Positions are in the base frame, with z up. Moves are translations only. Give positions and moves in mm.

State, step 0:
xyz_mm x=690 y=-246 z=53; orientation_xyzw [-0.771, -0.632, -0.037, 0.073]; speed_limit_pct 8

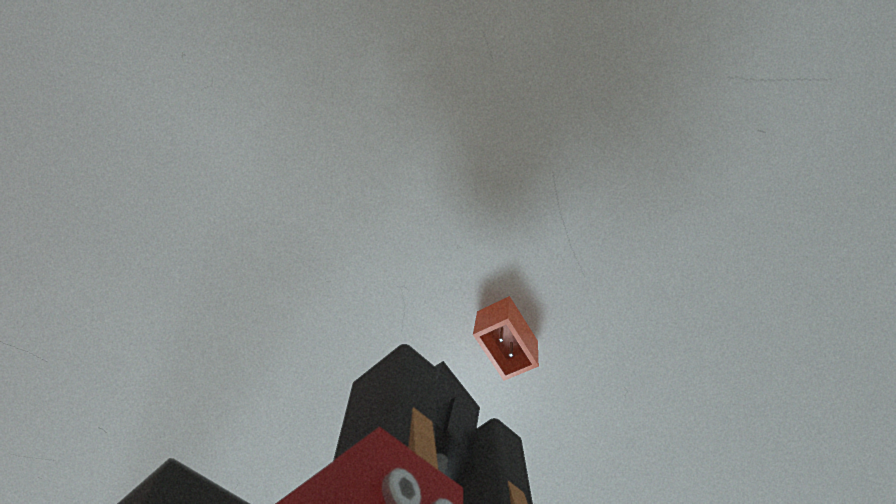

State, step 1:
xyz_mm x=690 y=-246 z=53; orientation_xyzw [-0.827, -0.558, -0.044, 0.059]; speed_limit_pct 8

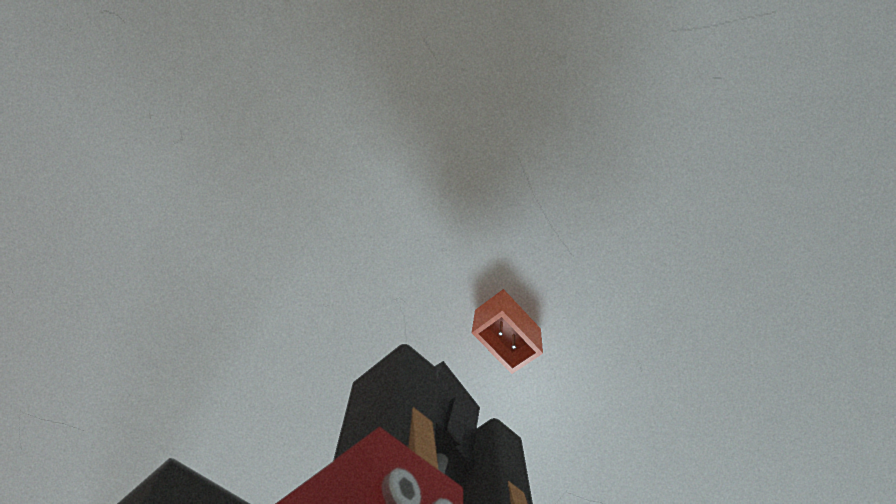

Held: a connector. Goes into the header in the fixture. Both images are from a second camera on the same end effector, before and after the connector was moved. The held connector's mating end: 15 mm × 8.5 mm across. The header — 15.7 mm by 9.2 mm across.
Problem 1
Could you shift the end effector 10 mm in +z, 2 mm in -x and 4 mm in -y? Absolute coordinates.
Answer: x=688 y=-250 z=63
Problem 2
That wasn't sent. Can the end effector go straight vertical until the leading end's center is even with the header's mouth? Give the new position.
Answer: x=690 y=-246 z=25
